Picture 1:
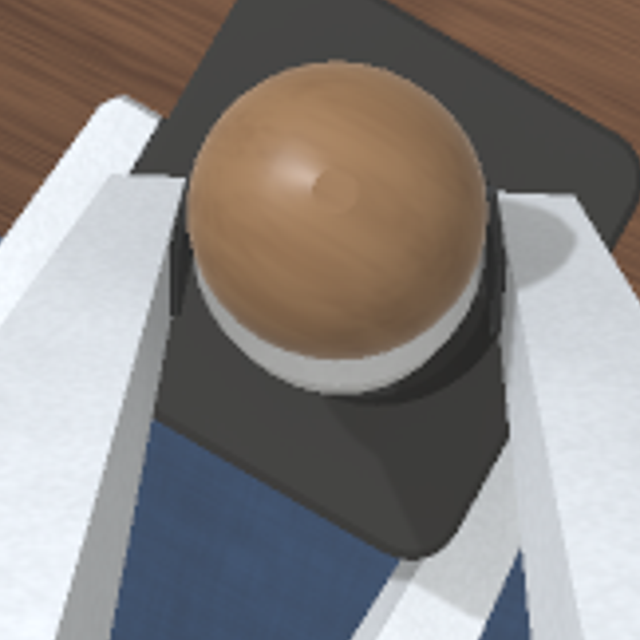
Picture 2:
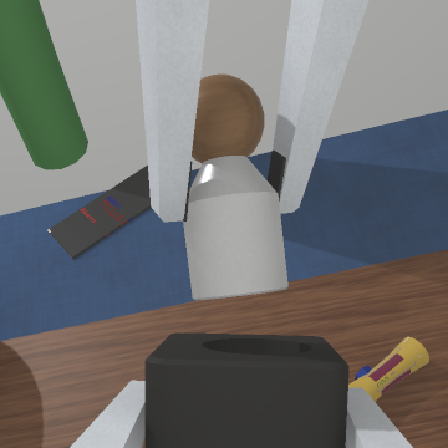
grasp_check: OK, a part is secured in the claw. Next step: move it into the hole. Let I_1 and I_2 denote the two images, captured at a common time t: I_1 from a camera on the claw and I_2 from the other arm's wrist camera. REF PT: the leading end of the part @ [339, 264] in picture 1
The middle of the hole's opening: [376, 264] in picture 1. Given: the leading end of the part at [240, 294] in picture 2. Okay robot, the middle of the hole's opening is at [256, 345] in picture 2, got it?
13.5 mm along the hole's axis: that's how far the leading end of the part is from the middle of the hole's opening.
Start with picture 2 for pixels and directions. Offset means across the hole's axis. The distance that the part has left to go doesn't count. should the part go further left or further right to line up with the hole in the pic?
further right
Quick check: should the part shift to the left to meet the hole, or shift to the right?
It should shift to the right.
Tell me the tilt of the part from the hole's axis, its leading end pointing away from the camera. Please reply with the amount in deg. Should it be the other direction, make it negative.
-2
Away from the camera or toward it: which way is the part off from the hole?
toward
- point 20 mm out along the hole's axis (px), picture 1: [403, 264]
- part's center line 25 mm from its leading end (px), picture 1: [337, 236]
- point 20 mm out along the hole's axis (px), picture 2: [258, 268]
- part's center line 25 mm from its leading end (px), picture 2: [228, 195]
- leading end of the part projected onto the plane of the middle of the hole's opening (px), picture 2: [239, 346]
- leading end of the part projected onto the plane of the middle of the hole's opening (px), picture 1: [325, 264]
